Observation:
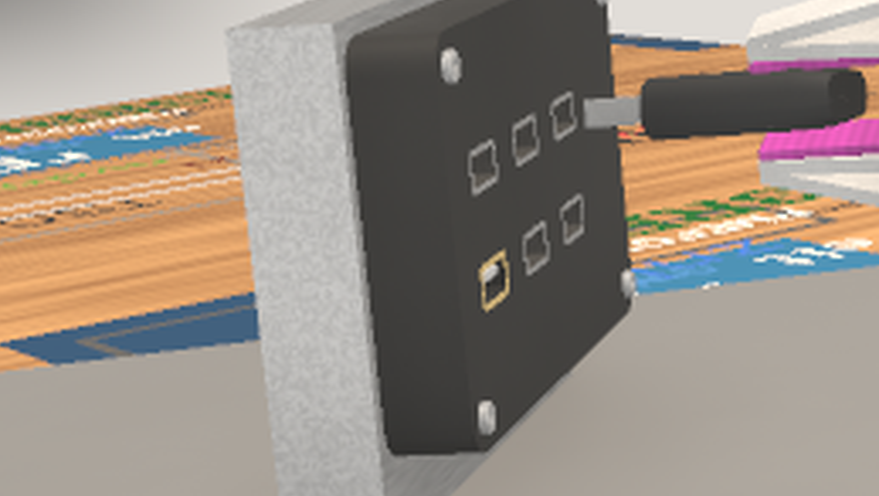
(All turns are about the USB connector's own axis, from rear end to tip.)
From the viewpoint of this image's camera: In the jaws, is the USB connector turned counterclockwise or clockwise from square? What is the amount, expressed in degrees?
13° clockwise
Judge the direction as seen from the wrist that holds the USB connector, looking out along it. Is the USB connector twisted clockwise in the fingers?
Yes
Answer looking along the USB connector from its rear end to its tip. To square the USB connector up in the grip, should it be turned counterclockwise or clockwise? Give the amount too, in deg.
13° counterclockwise
